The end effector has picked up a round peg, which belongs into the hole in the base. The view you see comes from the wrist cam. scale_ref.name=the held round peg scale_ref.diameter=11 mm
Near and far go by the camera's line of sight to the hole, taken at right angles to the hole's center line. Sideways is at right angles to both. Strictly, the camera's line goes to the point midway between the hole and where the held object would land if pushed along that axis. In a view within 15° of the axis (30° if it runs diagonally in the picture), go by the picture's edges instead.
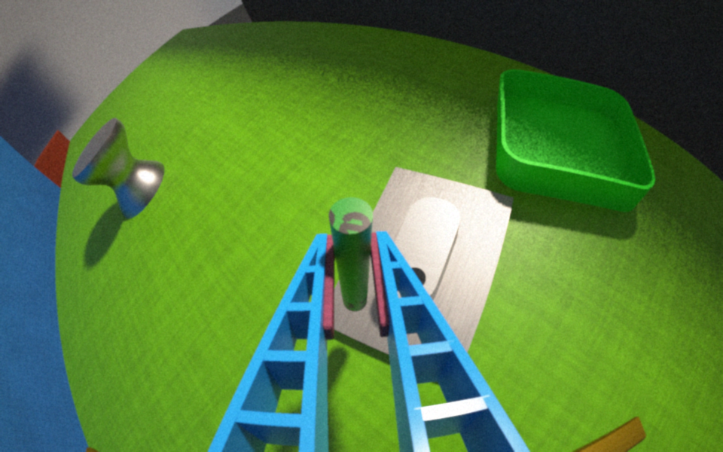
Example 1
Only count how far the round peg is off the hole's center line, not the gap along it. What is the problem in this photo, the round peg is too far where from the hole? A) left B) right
A
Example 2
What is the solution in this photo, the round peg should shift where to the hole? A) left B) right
B
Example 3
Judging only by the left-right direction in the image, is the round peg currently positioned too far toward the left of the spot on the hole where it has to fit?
Yes
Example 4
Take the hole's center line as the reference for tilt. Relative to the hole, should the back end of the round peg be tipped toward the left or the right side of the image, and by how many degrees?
Toward the left side, 14 degrees
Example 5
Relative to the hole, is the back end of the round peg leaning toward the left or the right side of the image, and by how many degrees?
Toward the right side, 14 degrees
